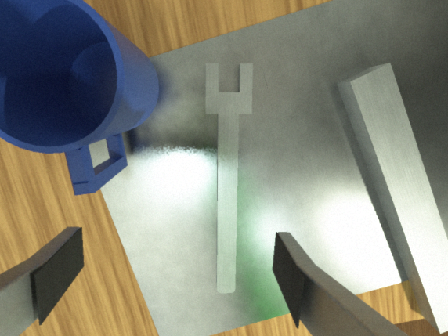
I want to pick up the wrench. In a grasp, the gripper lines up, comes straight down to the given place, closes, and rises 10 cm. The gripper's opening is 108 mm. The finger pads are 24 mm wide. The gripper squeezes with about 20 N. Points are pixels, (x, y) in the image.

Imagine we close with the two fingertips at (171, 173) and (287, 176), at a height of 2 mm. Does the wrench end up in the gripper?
Yes.
